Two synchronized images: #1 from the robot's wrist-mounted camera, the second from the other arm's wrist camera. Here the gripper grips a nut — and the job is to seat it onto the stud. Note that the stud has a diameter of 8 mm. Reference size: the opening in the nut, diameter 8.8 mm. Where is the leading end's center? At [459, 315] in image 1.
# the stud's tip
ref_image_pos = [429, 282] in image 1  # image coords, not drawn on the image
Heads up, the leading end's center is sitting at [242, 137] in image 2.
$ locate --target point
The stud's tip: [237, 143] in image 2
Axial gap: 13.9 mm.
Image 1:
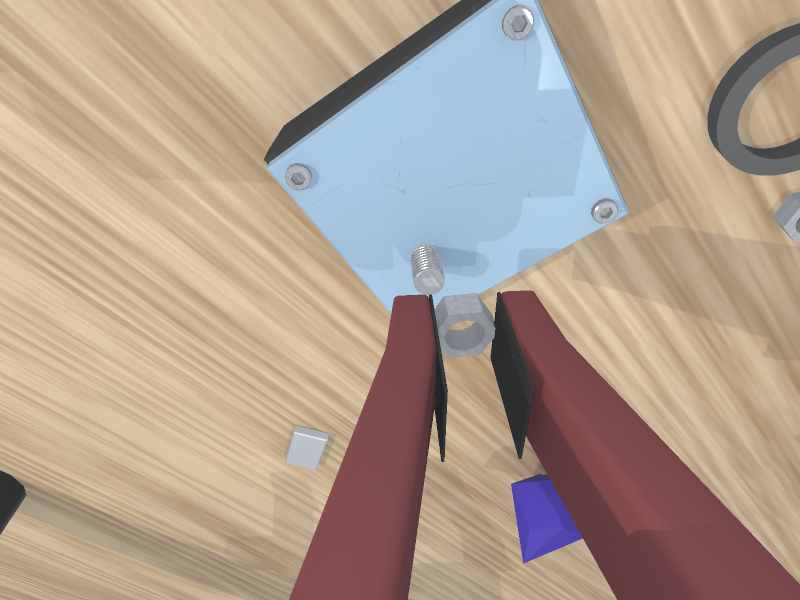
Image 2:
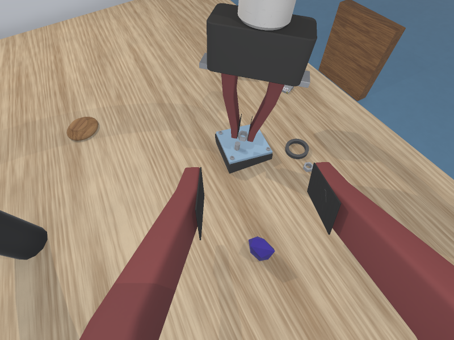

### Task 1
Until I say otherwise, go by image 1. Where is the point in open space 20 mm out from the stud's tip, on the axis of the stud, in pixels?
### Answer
[438, 332]

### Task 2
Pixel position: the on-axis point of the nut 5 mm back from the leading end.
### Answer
[463, 330]

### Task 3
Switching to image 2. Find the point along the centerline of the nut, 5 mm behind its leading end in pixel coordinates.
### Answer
[243, 135]

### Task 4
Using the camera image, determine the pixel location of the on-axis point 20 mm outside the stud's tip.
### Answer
[239, 133]

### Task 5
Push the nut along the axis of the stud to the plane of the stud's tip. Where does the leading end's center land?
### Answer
[241, 144]

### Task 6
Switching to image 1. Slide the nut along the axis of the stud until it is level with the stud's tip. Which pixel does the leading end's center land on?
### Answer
[451, 282]

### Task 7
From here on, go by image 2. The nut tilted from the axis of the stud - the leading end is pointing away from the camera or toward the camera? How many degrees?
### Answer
away, 3°

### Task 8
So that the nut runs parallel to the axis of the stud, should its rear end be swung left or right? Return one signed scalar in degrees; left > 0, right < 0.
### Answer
2

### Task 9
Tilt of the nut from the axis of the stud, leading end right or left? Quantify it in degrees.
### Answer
left, 2°

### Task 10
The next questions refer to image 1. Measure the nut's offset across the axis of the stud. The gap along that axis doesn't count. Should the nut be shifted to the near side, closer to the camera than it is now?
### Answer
Yes

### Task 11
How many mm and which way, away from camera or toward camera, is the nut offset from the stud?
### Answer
1.3 mm away from the camera.

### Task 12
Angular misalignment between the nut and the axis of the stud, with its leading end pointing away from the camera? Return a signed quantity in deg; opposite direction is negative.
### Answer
-4

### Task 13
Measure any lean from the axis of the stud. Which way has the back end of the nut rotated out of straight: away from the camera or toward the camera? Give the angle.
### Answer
Away from the camera, 4°
